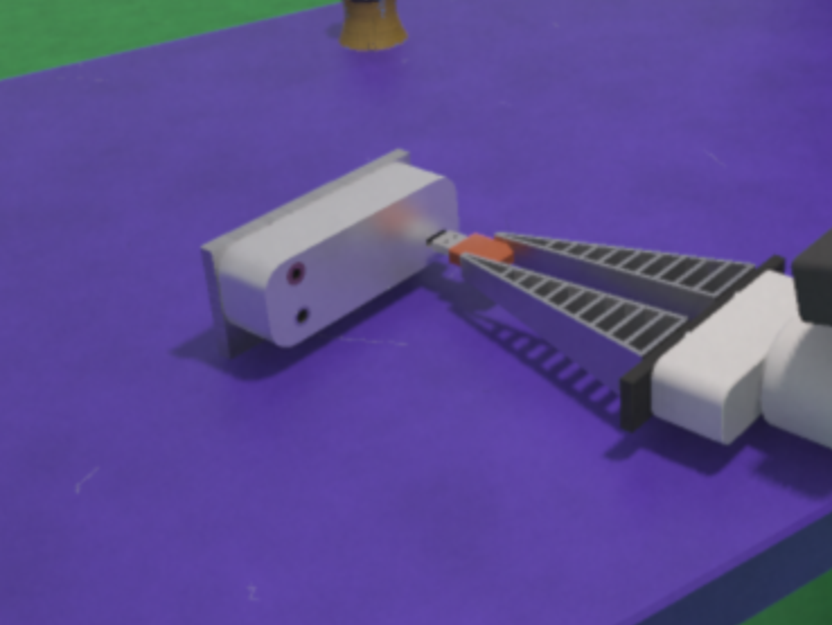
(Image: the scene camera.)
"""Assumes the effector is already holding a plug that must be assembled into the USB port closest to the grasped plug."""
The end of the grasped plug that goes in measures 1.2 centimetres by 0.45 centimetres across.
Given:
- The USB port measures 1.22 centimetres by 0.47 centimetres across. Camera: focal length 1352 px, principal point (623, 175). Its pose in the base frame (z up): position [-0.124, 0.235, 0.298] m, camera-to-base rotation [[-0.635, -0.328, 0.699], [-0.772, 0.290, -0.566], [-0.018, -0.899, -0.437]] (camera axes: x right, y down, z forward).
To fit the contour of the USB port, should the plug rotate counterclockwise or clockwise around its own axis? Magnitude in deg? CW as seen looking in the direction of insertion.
Unclear from this view: probably between 24° clockwise and 6° counterclockwise. I'd look again from closer, or from another side.

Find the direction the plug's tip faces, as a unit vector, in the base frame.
[0.97, 0.25, 0.00]

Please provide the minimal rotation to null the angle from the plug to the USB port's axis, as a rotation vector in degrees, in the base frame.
[0, 0, 0]

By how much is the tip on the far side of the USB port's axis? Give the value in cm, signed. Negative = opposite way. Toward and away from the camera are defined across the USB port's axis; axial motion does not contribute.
0.00

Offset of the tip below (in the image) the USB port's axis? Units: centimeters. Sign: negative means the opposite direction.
0.00
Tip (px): (441, 240)
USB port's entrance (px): (436, 238)
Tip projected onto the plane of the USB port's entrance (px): (436, 238)
